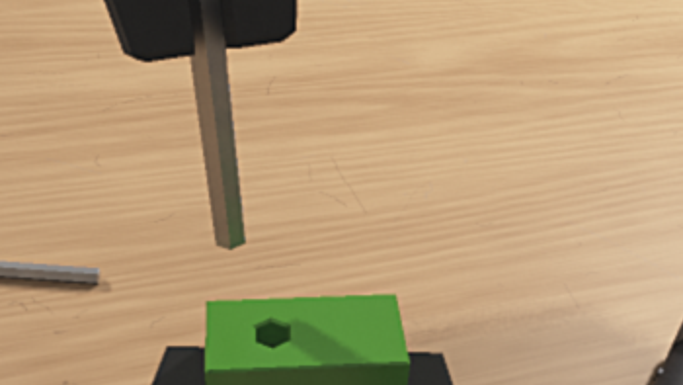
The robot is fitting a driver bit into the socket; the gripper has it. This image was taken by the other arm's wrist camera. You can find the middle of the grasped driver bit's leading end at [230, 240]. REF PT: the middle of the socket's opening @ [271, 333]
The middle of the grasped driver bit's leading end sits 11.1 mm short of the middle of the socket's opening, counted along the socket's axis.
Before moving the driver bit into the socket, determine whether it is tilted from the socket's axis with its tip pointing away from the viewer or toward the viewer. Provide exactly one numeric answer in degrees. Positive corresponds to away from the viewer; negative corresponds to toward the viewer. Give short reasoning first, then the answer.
If it were straight, the driver bit would be seen about 49° from end-on
It's seen about 47° from end-on
Its back end leans 49 - 47 = 2° toward the viewer, so its tip points away from the viewer
=> +2

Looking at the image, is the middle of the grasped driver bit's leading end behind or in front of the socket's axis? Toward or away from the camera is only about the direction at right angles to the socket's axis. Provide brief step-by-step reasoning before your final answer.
Tip at [230, 240], socket at [271, 333]
Gap along the axis ≈ 11.1 mm
Pushed straight in, it lands at [234, 295]
Its miss has a component of 39.6 px away from the viewer
Scale that way ≈ 4.89 px/mm
Offset = 39.6 / 4.89 = 8.1 mm
=> behind

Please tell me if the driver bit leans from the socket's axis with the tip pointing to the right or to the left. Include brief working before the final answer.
Tip at [230, 240]
30 mm back along its center line: [208, 53]
If it were straight, that would be at [218, 49]
The difference has a component of 10.8 px to the left
At about 8.51 px/mm, that's 10.8 / 8.51 = 1.3 mm
Its back end leans asin(1.3 / 30) = 2° that way, so its tip points to the right
=> right

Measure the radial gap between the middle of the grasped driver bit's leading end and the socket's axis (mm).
9.7
